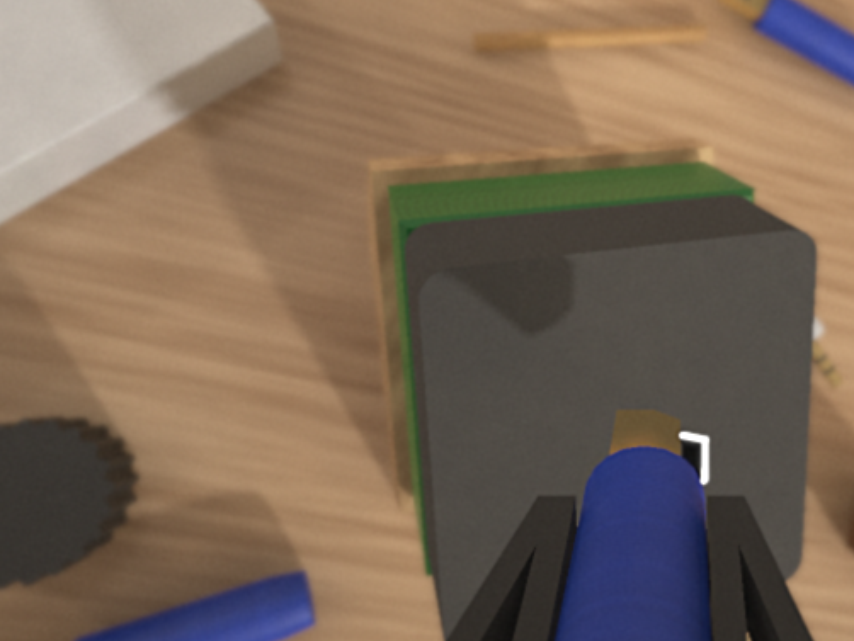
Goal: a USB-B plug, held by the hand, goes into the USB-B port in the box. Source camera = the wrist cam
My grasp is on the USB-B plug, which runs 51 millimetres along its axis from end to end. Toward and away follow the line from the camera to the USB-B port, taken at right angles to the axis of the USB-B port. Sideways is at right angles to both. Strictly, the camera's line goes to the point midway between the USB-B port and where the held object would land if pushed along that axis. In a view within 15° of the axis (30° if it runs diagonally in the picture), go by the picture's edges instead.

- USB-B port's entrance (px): (676, 465)
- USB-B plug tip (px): (648, 441)
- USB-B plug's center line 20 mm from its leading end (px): (641, 543)
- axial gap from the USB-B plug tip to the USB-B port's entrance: 15.4 mm
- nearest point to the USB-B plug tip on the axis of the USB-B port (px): (721, 529)
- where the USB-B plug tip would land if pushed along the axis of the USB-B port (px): (610, 384)
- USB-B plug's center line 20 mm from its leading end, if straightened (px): (717, 542)

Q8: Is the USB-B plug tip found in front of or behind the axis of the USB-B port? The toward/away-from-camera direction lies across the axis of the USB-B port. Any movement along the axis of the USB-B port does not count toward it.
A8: in front

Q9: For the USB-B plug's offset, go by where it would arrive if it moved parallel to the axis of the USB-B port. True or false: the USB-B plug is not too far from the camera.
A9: True

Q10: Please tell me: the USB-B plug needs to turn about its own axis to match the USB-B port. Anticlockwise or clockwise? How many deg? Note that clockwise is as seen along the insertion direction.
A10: 0°

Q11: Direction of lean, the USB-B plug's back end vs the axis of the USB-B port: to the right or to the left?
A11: left

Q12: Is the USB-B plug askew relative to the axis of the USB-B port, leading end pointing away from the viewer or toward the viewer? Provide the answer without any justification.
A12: away
